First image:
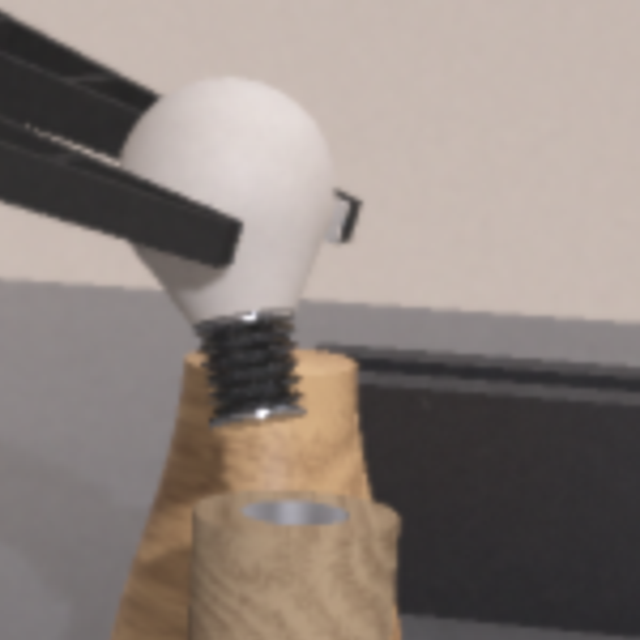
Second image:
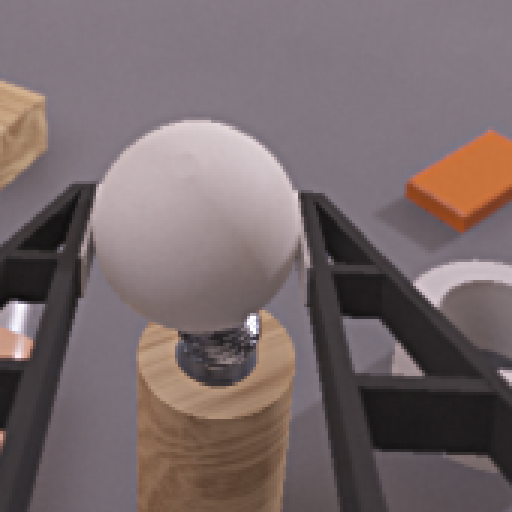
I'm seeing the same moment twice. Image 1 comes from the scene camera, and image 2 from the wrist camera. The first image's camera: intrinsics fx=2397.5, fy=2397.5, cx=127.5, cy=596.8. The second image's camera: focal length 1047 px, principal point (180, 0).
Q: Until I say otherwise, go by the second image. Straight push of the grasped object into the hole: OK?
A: Not yet. Swing the grasped object's upper end 8 degrees to the right and 17 degrees further from the camera, pivoting on its leading end. Shift the grasped object 5.2 mm further from the camera. Then guide it straight in.
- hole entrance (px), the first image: (295, 512)
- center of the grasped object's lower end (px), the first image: (258, 422)
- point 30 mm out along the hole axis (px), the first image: (309, 250)
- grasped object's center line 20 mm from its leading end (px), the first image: (233, 249)
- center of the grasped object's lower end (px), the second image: (220, 331)
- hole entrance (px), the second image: (216, 353)
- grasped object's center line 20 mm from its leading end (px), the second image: (203, 255)
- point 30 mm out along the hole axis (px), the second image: (224, 194)
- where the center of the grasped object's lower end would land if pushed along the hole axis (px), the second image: (217, 381)
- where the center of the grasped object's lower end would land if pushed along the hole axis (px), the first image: (254, 506)
